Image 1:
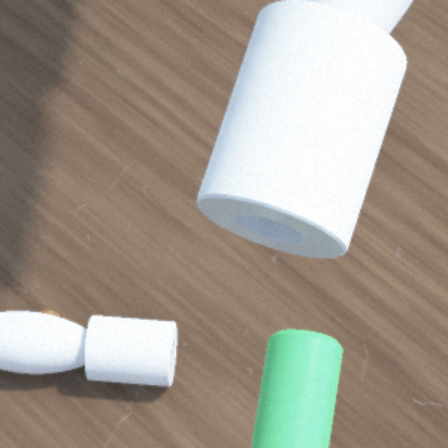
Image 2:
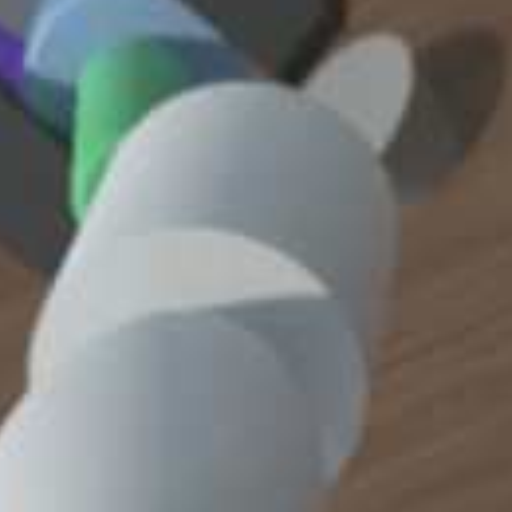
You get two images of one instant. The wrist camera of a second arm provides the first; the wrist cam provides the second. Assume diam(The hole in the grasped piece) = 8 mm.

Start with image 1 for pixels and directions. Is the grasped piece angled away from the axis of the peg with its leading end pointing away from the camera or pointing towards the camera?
away
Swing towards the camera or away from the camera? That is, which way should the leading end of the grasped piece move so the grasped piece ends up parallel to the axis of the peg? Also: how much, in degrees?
towards, 5 degrees
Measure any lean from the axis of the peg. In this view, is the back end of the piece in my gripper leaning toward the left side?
No
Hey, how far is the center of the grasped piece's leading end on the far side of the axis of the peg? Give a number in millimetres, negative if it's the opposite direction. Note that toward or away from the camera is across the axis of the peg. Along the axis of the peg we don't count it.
+3.9
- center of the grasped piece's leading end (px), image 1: (270, 229)
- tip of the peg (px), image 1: (306, 338)
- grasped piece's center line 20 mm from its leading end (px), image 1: (327, 56)
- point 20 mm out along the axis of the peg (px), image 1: (334, 153)
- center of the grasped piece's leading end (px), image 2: (248, 224)
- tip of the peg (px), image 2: (135, 197)
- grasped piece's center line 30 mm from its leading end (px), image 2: (171, 463)
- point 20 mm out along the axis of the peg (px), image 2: (135, 306)
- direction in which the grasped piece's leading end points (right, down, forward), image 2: [0.16, -0.48, 0.86]
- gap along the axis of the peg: 12.1 mm
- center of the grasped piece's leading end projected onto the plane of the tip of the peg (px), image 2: (241, 163)
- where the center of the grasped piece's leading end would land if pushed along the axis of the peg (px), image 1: (253, 338)
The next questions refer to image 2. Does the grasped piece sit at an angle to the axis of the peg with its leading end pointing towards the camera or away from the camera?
towards
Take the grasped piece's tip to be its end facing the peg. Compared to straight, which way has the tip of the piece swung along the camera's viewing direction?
Toward the camera
